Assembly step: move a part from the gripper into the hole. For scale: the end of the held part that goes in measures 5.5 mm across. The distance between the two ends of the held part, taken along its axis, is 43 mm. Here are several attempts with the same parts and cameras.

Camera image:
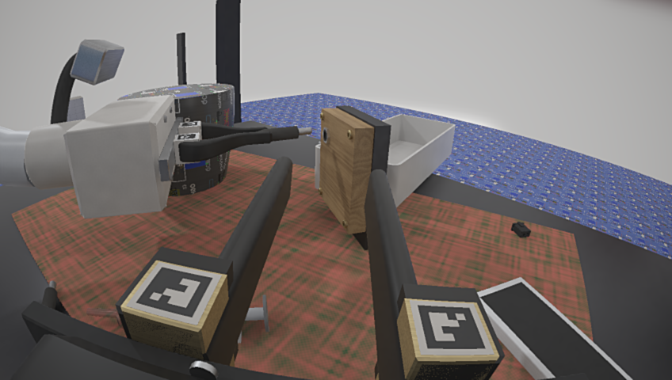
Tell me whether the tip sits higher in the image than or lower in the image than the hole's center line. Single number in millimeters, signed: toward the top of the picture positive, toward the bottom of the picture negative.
4.2

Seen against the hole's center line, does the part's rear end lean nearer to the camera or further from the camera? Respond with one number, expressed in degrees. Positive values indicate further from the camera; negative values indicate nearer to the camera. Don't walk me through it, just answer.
3.1

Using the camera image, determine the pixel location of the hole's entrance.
(325, 135)

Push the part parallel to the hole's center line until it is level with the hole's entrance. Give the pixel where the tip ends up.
(325, 129)

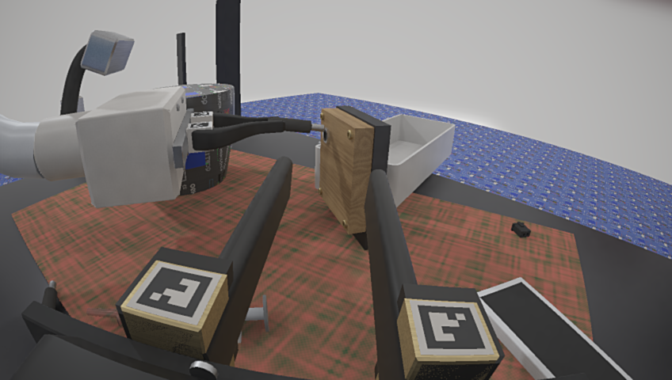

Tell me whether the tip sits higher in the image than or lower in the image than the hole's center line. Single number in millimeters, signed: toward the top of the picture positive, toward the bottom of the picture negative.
5.2

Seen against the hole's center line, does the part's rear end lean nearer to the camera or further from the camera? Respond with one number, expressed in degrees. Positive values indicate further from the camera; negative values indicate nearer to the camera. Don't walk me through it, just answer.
4.3

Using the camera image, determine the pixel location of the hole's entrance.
(325, 135)

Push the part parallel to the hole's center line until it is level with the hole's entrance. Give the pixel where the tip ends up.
(326, 128)

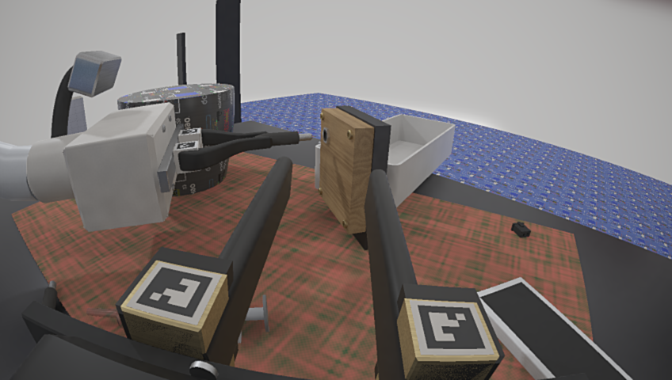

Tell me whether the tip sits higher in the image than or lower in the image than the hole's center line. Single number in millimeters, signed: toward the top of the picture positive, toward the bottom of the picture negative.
-0.5

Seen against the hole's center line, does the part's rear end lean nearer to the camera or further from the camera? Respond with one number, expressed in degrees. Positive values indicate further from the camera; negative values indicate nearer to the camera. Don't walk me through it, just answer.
0.0

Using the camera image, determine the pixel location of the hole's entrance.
(325, 135)

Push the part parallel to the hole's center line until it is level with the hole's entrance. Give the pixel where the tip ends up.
(325, 135)

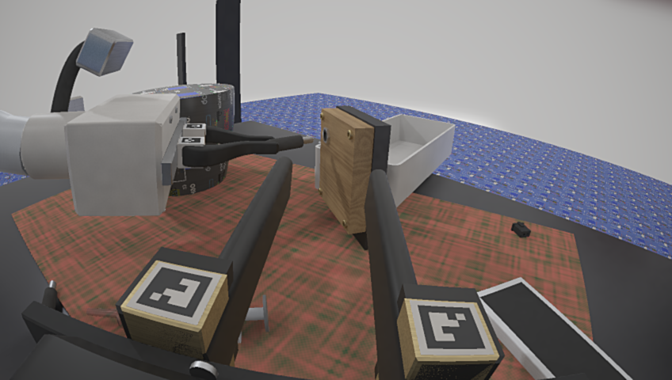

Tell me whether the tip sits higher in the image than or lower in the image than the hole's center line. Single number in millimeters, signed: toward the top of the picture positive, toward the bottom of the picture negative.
-2.5

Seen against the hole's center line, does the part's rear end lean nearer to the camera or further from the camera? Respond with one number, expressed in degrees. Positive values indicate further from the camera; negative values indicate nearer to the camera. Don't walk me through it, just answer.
-17.5

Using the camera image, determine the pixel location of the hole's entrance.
(325, 135)

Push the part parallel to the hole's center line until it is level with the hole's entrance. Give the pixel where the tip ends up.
(324, 138)

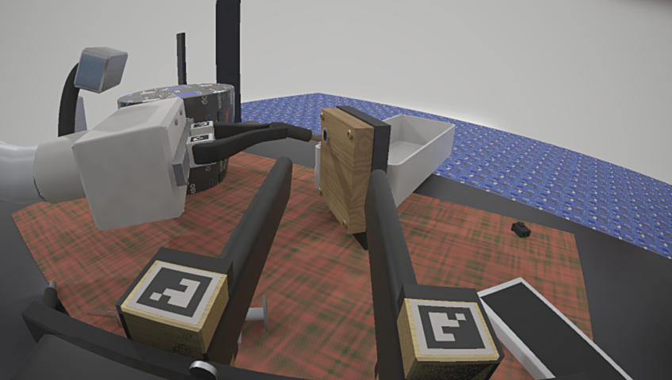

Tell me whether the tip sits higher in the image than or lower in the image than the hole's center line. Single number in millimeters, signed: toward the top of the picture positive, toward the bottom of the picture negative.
-2.4

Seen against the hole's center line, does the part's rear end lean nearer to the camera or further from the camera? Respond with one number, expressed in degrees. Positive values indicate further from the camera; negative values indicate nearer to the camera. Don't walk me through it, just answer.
-17.8

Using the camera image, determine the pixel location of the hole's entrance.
(325, 135)

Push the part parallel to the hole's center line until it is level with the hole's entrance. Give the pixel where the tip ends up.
(325, 138)

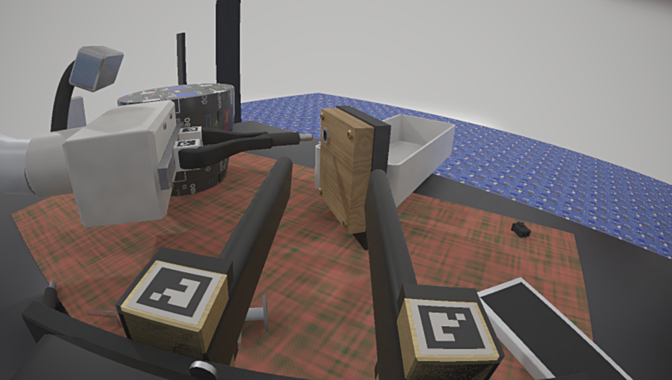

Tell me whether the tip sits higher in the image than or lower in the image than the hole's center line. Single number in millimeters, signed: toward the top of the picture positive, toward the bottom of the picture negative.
-0.8

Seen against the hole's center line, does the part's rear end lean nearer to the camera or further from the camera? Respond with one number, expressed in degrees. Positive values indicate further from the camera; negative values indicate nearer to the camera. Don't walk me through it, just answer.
0.0

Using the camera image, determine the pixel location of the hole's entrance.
(325, 135)

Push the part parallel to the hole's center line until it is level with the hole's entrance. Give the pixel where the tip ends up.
(326, 136)

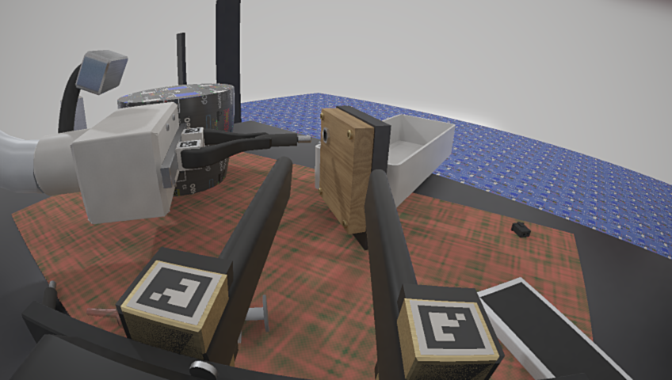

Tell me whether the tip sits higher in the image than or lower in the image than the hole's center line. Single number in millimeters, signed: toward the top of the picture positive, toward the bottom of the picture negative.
-2.3

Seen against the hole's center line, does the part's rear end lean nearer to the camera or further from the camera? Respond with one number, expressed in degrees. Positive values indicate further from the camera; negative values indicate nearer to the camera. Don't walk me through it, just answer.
11.7

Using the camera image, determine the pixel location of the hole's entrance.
(325, 135)

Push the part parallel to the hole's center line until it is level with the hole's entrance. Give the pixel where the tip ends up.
(324, 138)

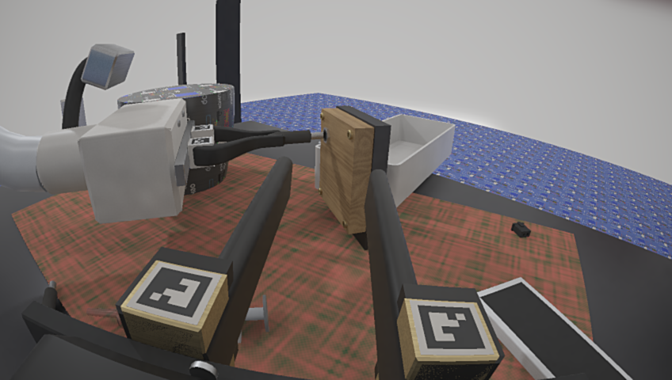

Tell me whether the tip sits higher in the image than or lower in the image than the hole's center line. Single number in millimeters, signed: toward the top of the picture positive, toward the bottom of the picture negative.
0.0

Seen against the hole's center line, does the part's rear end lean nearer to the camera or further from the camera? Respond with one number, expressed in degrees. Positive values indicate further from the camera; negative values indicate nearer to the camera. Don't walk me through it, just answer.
0.0

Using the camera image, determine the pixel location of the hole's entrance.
(325, 135)

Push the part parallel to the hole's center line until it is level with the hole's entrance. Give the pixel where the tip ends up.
(325, 135)
